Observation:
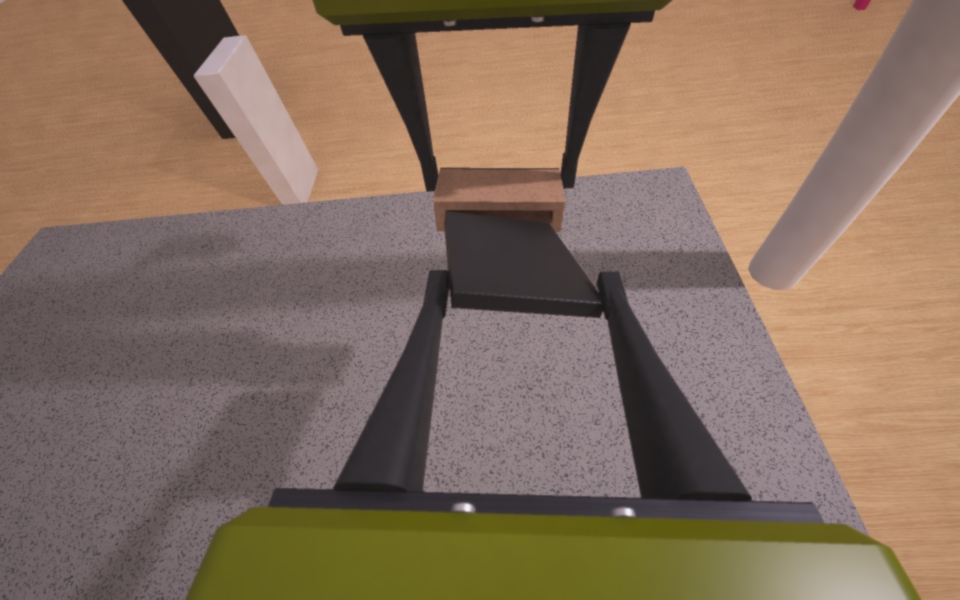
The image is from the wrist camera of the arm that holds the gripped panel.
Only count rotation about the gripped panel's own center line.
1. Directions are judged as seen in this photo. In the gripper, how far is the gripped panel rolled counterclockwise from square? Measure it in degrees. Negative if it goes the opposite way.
-10

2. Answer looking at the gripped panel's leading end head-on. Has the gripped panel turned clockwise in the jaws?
No

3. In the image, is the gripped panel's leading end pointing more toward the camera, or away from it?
Away

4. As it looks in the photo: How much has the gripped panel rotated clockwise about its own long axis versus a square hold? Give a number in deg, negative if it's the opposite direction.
10
